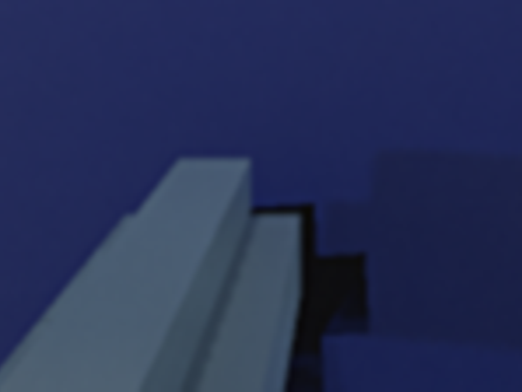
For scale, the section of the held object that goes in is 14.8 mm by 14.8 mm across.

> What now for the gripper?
Swing the held object's rear end 5° to the left and 7° toward the top of the picture, pivoting on its tip. Turn it 5° anticlockwise, as seen from its rear end. Shift the held object 4.9 mm to the right and 4.6 mm toward the bottom of the picture. Then slide it straight in.
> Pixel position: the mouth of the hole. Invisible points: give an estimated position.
[285, 298]
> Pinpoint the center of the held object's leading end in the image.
[212, 254]
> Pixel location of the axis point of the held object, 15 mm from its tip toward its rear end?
[187, 307]
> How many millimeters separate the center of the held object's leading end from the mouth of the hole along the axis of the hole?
Can't tell exactly when looking along the axis: roughly 1 to 15 mm. A look from the side would help.
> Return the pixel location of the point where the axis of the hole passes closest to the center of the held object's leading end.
[268, 317]
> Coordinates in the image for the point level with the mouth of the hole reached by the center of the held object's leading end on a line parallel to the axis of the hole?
[233, 240]
